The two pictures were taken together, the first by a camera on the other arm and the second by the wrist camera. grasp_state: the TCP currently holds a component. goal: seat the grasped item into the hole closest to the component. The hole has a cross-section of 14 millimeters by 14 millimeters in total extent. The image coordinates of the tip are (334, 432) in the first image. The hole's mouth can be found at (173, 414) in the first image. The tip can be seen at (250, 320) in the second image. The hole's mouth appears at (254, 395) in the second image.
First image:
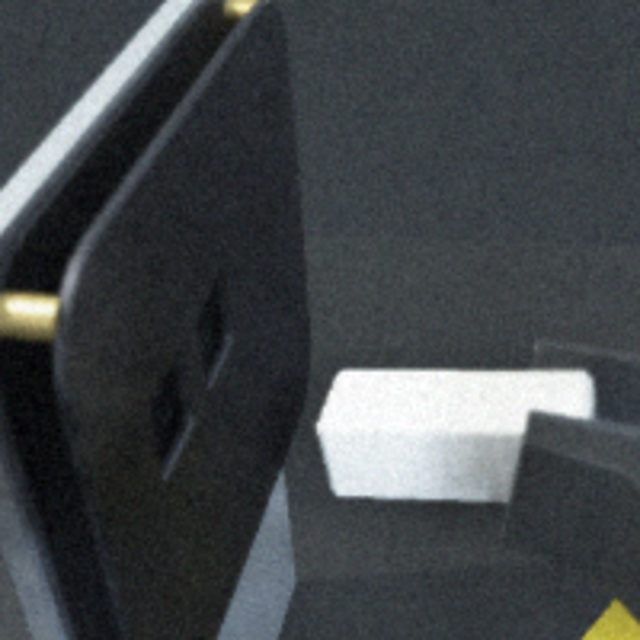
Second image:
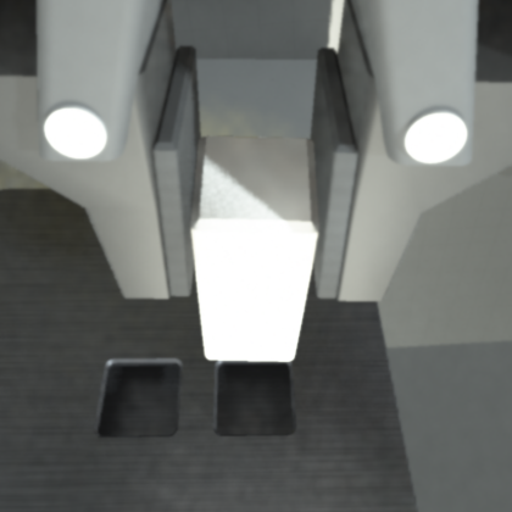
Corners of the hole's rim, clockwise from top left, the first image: (182, 348), (194, 419), (164, 480), (150, 408)

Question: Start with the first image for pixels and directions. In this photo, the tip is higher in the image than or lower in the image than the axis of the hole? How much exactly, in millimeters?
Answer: 0.0 mm

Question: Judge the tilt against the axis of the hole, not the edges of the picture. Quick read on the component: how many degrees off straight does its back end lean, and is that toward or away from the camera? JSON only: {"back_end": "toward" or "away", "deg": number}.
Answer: {"back_end": "toward", "deg": 5}

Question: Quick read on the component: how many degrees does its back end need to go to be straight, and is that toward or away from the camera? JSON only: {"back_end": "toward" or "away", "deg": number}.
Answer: {"back_end": "away", "deg": 5}
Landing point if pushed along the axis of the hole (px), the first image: (176, 414)
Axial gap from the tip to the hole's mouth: 24.1 mm

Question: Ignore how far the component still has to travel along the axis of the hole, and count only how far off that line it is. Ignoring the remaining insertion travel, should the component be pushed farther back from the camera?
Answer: No.

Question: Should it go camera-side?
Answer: Yes.
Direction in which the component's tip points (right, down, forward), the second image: [-0.02, 0.62, 0.78]
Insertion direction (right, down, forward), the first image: [-0.98, -0.11, 0.16]
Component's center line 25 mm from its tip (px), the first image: (504, 436)
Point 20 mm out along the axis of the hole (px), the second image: (256, 339)
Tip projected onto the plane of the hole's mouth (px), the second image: (248, 390)
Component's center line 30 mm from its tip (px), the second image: (254, 213)

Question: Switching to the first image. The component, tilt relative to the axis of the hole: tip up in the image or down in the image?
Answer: Down

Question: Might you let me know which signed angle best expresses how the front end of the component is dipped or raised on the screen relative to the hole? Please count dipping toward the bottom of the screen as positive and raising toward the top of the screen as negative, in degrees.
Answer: +5°
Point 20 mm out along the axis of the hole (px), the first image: (304, 429)
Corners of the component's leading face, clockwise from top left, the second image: (215, 287), (285, 288), (287, 356), (211, 355)
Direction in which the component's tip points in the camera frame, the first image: [-0.97, -0.02, 0.25]

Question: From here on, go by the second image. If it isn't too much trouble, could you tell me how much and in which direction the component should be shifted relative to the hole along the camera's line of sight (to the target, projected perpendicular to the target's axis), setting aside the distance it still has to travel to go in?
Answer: 0.9 mm toward the camera

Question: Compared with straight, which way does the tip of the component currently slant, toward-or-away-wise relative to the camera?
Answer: Away from the camera

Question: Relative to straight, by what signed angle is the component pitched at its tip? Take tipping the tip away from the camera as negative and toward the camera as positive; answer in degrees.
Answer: -7°
